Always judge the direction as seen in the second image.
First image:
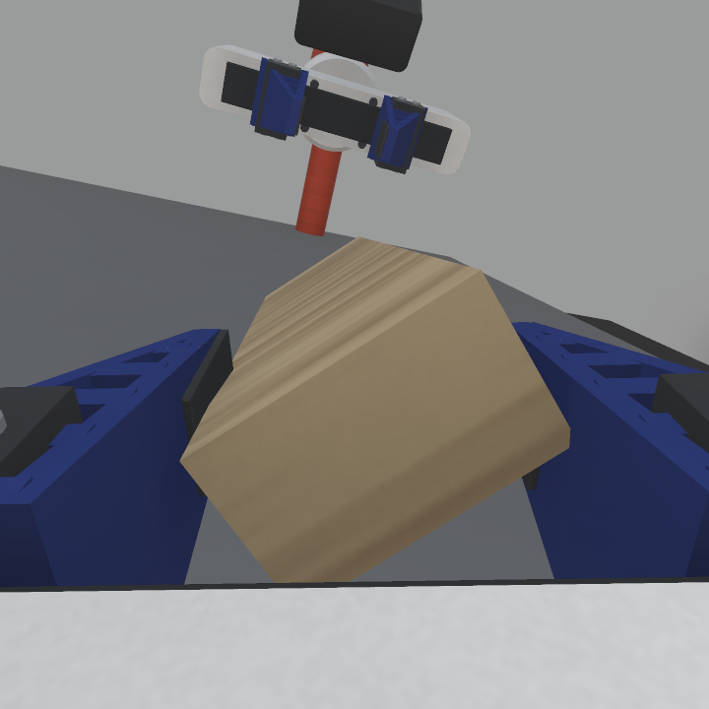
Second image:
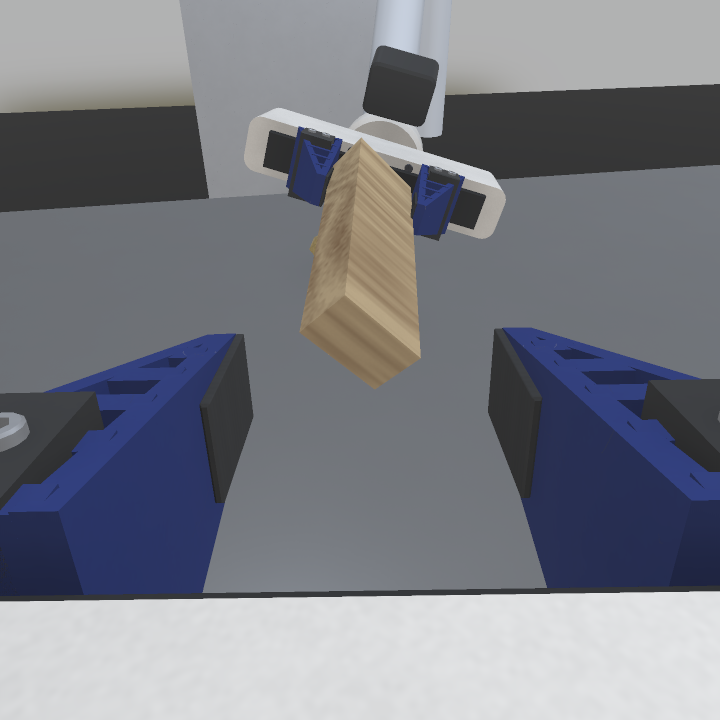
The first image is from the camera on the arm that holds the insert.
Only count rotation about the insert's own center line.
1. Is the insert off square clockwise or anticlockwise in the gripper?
clockwise
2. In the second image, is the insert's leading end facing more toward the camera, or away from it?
toward
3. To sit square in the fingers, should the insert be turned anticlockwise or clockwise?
anticlockwise
